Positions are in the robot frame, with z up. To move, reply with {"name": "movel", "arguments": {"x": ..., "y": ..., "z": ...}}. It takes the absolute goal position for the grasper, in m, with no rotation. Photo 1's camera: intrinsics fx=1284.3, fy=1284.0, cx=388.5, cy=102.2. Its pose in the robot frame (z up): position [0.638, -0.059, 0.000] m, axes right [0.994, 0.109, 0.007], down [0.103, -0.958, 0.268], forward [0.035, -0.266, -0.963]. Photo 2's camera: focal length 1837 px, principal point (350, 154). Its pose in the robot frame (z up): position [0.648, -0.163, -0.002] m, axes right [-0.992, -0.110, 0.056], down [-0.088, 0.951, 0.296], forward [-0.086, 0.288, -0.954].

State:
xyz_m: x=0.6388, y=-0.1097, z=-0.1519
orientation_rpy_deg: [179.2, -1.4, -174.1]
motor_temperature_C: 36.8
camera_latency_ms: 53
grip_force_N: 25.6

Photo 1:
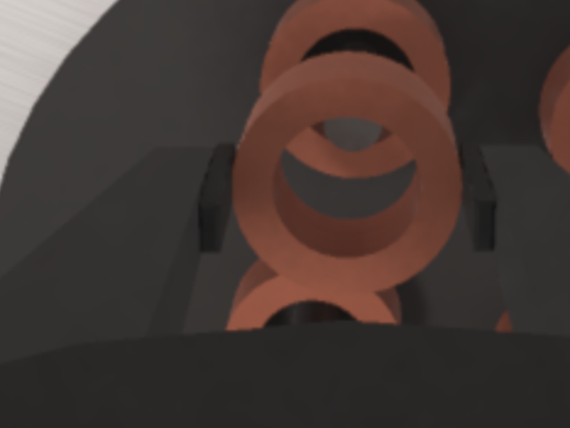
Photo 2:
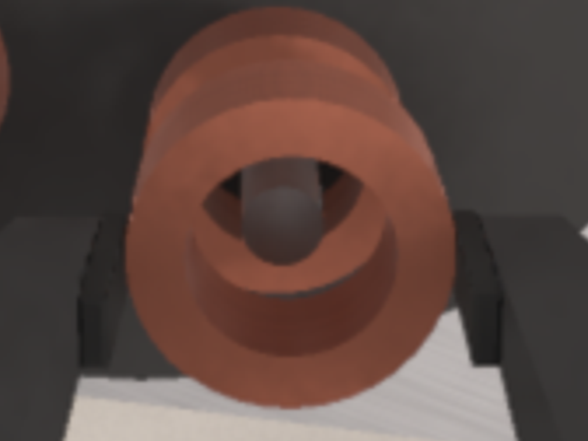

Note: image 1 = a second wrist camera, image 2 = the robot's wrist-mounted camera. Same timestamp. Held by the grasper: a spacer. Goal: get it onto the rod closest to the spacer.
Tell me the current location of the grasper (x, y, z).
x=0.6388, y=-0.1097, z=-0.1519
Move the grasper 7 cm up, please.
{"name": "movel", "arguments": {"x": 0.6388, "y": -0.1097, "z": -0.0819}}
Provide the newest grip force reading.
25.6 N
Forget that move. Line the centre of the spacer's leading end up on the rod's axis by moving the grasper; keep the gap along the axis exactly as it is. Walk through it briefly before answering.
Now at x=0.6388, y=-0.1097, z=-0.1519
Move by x=0.0001, y=0.0032, z=0.0000
x: 0.6388 + 0.0001 = 0.6389
y: -0.1097 + 0.0032 = -0.1065
z: -0.1519 + 0.0000 = -0.1519
Final answer: {"name": "movel", "arguments": {"x": 0.6389, "y": -0.1065, "z": -0.1519}}
